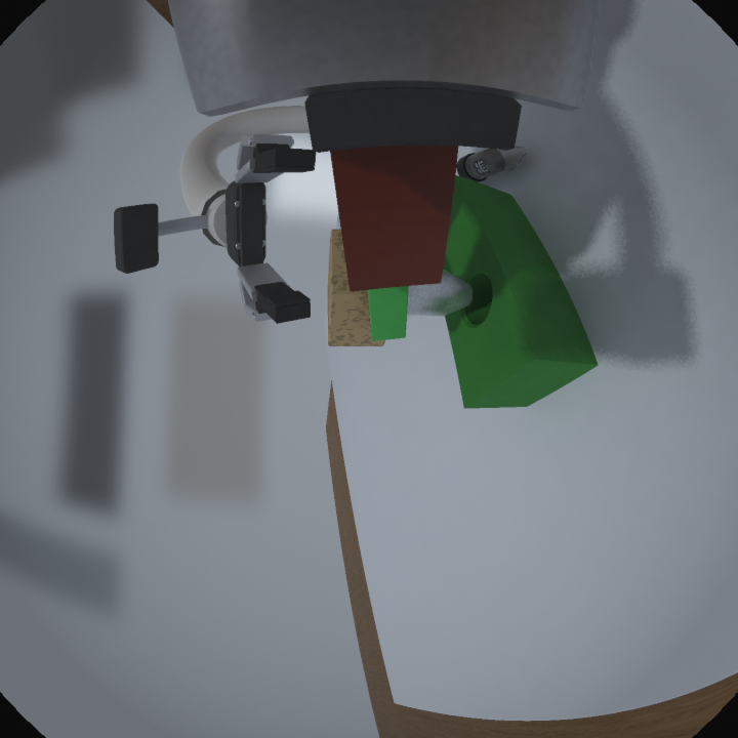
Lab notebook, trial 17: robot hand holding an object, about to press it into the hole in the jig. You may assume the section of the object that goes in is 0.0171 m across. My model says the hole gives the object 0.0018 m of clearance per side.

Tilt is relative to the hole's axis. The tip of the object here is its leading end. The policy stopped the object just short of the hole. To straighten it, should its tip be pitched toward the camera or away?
Its tip should be pitched away from the camera.

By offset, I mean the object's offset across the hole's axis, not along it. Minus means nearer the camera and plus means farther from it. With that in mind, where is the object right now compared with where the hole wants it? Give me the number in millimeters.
-2.7 mm

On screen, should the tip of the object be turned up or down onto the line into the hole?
down

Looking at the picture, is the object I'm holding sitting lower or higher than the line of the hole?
higher
